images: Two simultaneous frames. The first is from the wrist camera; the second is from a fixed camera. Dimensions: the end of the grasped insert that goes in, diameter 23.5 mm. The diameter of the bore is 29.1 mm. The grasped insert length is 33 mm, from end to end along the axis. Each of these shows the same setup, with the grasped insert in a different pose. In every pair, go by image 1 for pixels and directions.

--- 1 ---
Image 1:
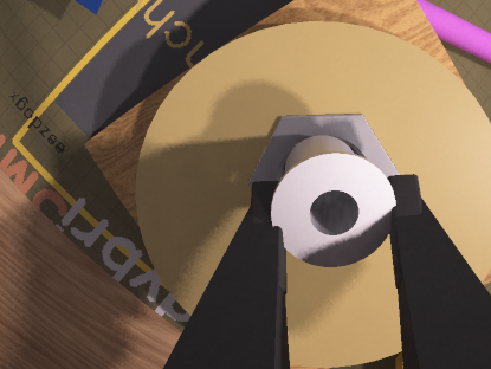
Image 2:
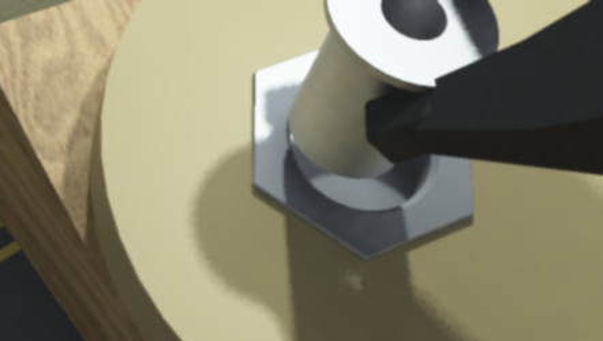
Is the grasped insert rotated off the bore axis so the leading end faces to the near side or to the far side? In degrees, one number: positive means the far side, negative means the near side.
-2

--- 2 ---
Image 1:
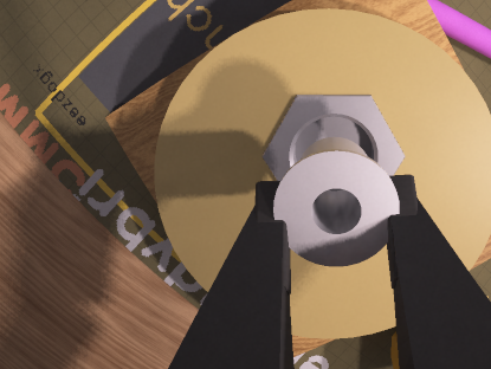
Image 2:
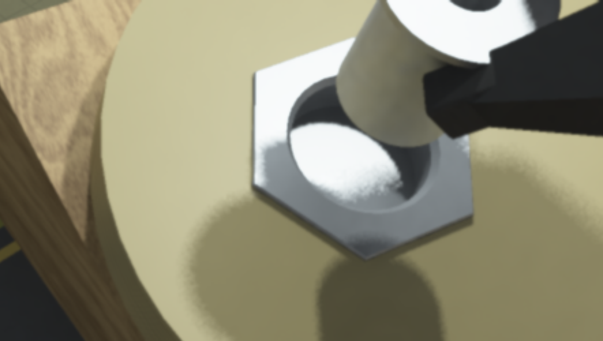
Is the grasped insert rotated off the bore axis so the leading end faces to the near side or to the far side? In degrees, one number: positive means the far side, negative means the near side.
0

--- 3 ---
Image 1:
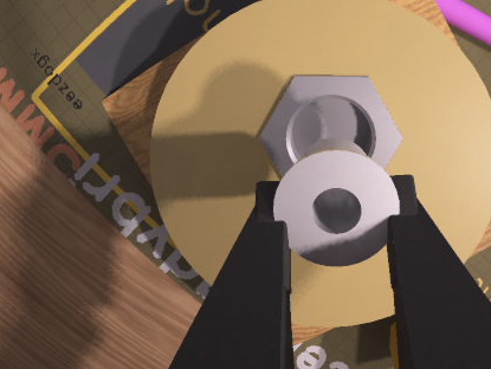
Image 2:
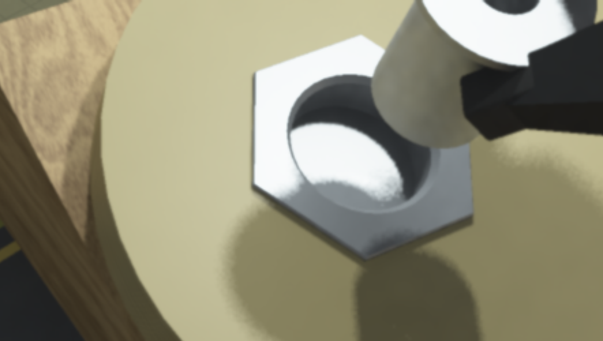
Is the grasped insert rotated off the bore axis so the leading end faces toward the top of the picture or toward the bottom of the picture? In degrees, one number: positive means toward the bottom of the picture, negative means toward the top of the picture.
1

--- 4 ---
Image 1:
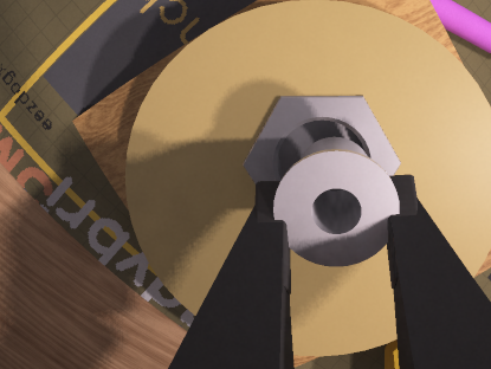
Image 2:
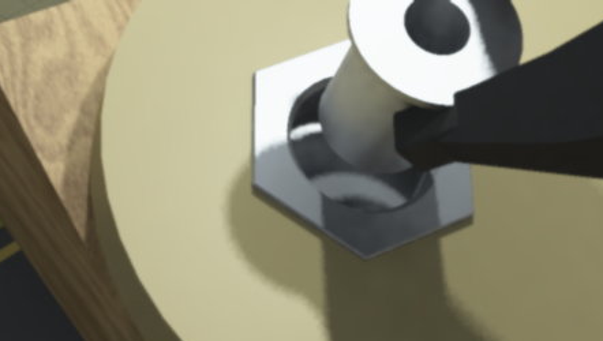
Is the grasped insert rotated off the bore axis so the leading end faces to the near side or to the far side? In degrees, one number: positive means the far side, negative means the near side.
2
